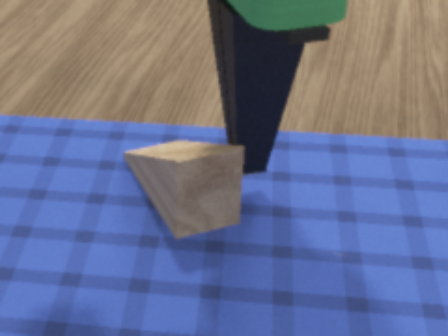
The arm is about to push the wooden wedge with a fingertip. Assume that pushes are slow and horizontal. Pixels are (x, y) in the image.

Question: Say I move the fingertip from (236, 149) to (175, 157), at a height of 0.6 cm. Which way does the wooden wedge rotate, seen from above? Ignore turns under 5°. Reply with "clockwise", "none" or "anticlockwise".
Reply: anticlockwise
